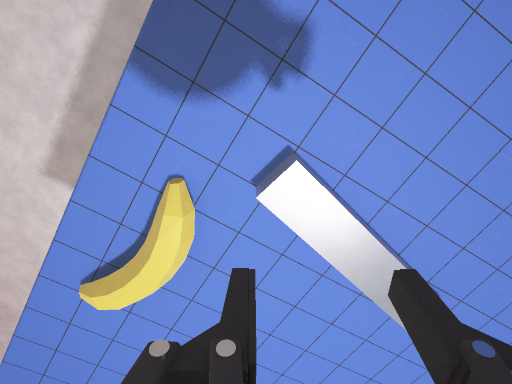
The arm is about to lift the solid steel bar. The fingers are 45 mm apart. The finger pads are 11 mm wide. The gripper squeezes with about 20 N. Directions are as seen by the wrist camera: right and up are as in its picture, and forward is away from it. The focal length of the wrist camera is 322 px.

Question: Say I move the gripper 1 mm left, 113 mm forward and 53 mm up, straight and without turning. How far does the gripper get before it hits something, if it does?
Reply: All the way

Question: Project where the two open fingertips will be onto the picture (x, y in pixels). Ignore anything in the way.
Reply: [253, 157] and [319, 158]

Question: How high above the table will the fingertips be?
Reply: 23 mm

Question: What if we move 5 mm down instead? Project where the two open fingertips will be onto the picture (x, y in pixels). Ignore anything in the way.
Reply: [255, 296] and [390, 297]

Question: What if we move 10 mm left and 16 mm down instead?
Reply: [226, 330] and [361, 330]

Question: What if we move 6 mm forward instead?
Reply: [255, 276] and [382, 277]

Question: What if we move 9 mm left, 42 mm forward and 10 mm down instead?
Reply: [235, 277] and [333, 278]
